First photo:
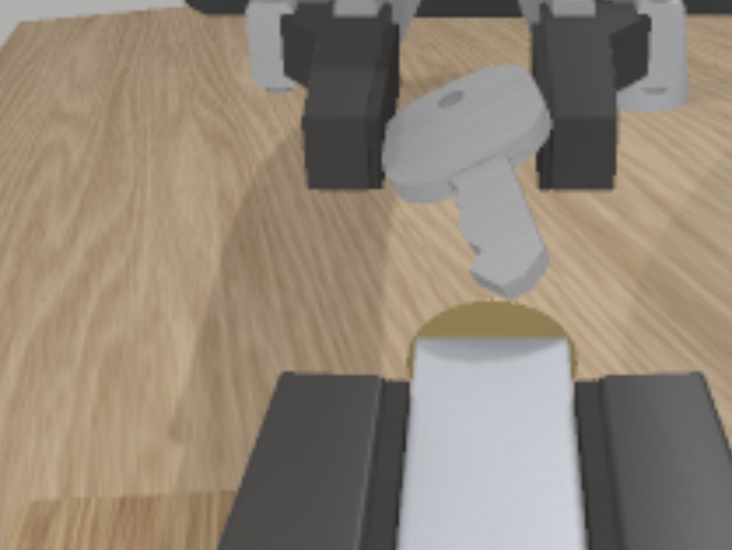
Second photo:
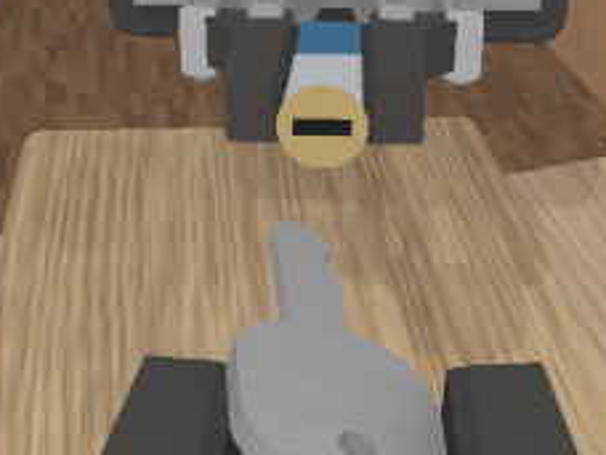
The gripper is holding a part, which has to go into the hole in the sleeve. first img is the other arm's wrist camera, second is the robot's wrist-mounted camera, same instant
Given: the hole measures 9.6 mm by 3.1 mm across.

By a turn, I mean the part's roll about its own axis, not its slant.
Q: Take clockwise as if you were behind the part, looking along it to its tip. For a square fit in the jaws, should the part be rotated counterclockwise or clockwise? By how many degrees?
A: counterclockwise, 24 degrees
